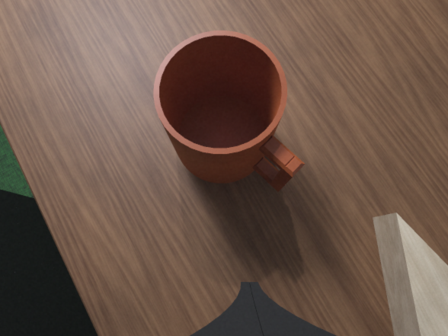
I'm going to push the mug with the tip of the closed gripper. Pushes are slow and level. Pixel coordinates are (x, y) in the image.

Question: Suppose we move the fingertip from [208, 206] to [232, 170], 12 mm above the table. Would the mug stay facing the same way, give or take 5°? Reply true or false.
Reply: false
